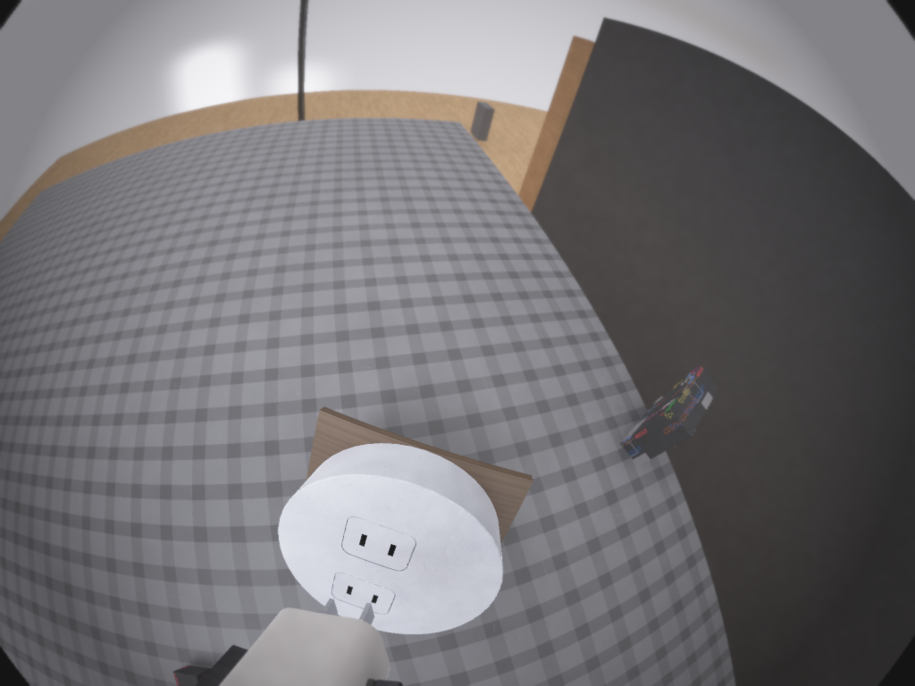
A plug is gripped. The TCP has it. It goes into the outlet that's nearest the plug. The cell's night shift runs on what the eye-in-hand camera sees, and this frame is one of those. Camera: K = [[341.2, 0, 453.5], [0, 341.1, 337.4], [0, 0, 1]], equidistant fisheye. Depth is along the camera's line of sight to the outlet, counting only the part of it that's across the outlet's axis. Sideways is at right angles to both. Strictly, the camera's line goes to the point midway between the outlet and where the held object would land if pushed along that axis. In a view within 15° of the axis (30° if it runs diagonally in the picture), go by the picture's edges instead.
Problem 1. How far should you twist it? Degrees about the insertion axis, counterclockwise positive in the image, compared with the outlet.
-24

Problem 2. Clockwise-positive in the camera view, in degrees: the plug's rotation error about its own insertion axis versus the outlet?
-24°

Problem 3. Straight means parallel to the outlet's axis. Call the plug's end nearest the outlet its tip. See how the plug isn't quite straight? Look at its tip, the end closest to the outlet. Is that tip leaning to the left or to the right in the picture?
Right

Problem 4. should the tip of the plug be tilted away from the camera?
no

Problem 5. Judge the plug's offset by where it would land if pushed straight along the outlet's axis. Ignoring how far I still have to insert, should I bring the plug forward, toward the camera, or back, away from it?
I should bring it back.

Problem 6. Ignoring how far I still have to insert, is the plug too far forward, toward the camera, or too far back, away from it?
It's too far forward.
